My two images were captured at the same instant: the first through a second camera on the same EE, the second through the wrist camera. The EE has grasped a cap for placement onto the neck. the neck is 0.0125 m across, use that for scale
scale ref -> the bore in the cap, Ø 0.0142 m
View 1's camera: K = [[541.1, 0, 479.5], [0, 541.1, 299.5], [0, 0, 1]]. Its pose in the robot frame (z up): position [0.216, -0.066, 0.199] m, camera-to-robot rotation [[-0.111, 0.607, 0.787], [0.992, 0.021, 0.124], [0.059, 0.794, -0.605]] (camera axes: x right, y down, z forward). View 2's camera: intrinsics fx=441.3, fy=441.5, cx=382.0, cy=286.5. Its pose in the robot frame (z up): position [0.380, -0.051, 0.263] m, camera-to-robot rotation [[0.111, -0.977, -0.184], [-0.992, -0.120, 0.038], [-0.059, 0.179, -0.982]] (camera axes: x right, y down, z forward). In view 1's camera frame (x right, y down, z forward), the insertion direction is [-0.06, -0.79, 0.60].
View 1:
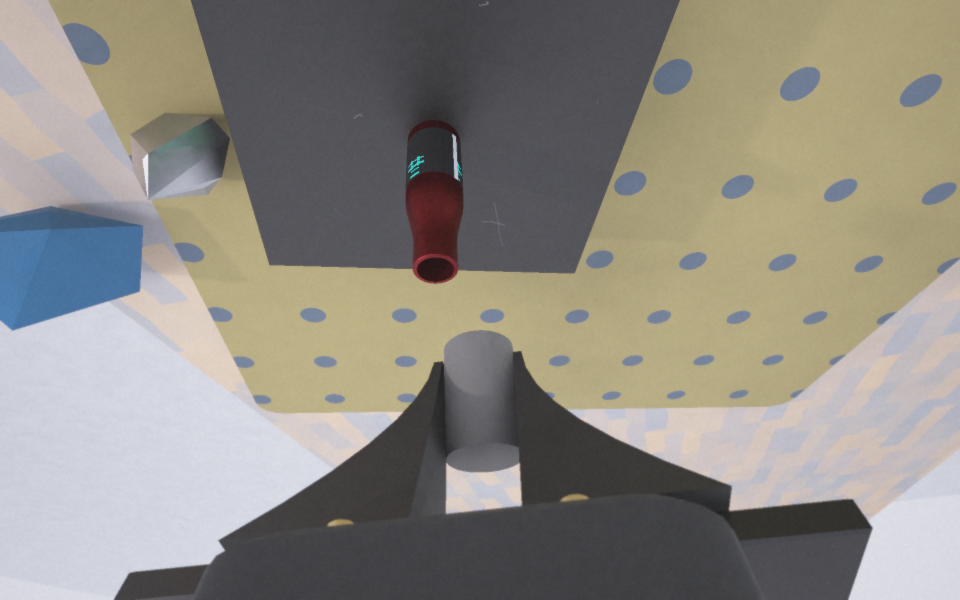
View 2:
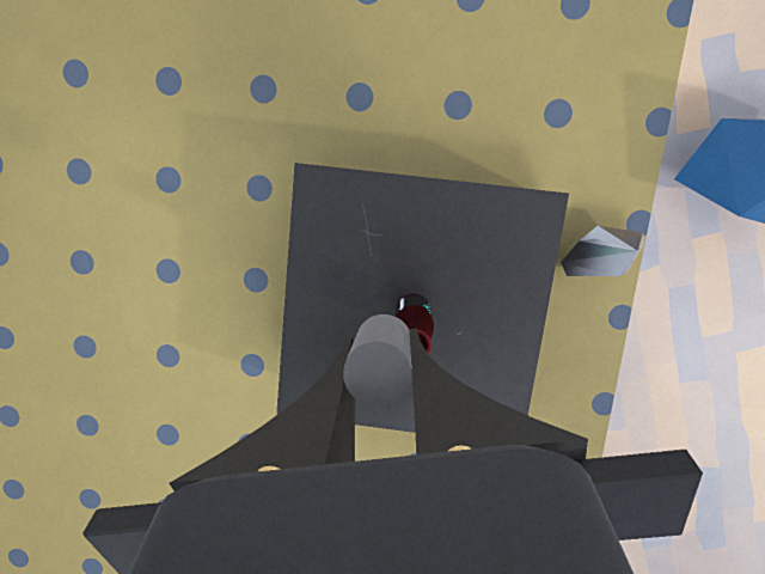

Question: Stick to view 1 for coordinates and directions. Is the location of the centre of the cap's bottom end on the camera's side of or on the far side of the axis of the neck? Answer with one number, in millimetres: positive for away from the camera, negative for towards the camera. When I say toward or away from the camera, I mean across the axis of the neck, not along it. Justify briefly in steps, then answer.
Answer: View 1: leading end at (478, 348), neck at (435, 269)
View 2: leading end at (383, 341), neck at (414, 345)
Let g be the gap along the axis, d the offset away from view 1's camera, and s the offset to the right in view 1
s ≈ 10.5 mm
In view 1 it looks 20.8 mm out along the axis: 0.76 g + 0.65 d - 0.03 s = 20.8
In view 2 it looks -1.8 mm out along the axis: 0.31 g - 0.95 d - 0.06 s = -1.8
Solving: g = 20.9 mm, d = 8.1 mm
Answer: 8.1
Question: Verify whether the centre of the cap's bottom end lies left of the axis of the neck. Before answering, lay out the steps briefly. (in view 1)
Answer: Leading end at (478, 348), neck at (435, 269)
Gap along the axis ≈ 20.9 mm
Pushed straight on, it lands at (474, 286)
Its miss has a component of 37.7 px right
Scale that way ≈ 3.58 px/mm
Offset = 37.7 / 3.58 = 10.5 mm
Answer: No
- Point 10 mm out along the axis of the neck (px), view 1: (435, 298)
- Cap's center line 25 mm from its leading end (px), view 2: (378, 368)
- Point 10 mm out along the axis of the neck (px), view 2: (415, 354)
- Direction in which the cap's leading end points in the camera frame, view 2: [0.06, -0.18, 0.98]
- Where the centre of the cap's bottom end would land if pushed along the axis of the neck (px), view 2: (387, 324)
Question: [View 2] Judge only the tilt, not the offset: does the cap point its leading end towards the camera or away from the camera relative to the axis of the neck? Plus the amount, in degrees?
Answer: 0 degrees
